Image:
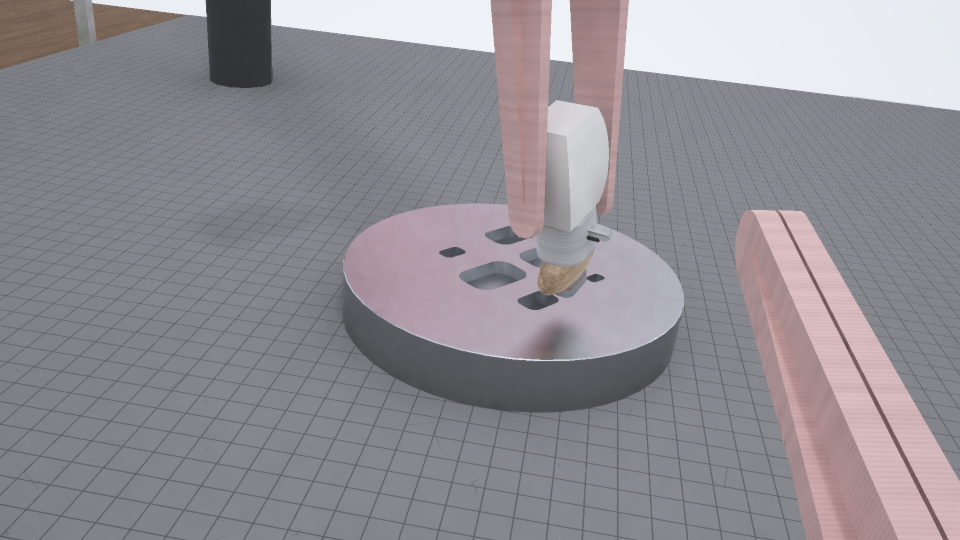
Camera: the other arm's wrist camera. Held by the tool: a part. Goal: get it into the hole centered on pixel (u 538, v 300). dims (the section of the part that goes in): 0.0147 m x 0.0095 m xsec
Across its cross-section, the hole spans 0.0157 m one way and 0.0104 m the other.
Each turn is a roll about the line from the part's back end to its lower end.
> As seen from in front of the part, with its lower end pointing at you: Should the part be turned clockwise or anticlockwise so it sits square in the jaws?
Anticlockwise
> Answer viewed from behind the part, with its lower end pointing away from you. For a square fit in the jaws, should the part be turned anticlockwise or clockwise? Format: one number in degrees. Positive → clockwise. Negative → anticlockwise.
13
